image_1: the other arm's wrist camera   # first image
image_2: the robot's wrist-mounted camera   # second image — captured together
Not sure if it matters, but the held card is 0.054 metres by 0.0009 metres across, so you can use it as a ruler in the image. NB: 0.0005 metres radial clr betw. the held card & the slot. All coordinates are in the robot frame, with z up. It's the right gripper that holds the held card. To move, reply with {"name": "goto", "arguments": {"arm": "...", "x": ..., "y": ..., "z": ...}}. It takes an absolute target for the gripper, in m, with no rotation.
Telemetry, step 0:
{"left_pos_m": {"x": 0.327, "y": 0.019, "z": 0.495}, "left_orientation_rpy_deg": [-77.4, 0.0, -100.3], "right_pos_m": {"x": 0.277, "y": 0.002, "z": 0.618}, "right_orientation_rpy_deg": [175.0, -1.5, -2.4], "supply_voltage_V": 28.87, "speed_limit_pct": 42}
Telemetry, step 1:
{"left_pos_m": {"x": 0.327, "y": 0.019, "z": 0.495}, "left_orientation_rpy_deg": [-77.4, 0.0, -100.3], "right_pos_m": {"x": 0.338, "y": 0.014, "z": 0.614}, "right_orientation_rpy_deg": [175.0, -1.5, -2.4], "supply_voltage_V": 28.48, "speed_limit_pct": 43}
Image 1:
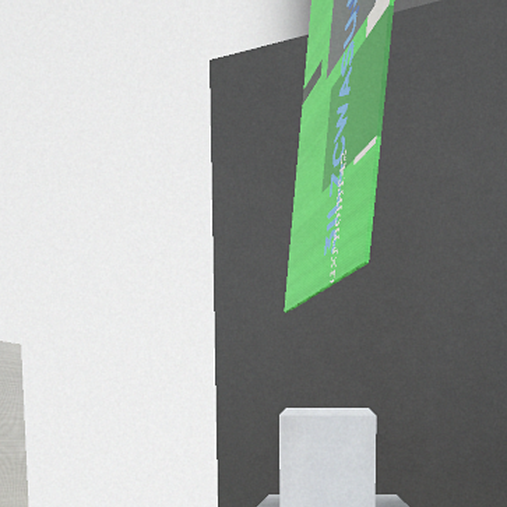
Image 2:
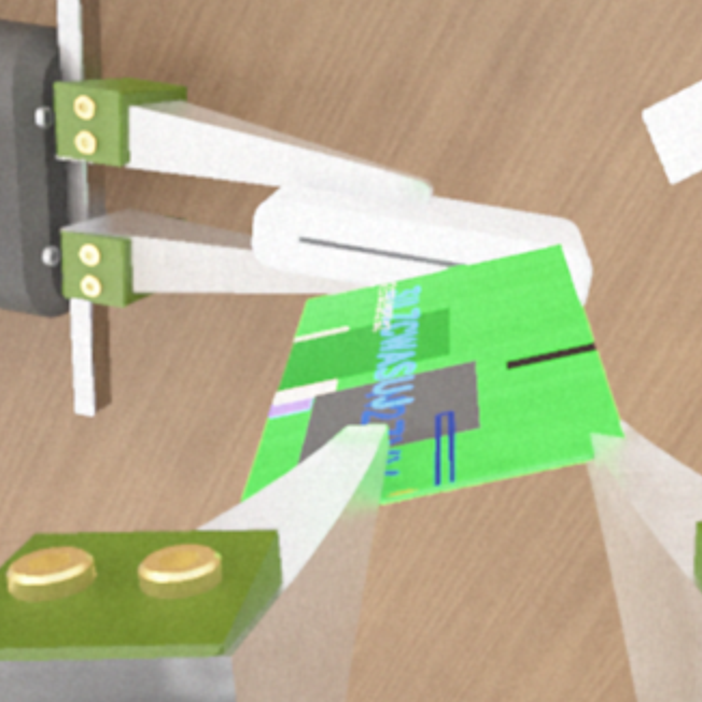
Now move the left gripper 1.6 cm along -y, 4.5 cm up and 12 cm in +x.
{"name": "goto", "arguments": {"arm": "left", "x": 0.447, "y": 0.003, "z": 0.540}}
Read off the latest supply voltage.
28.48 V
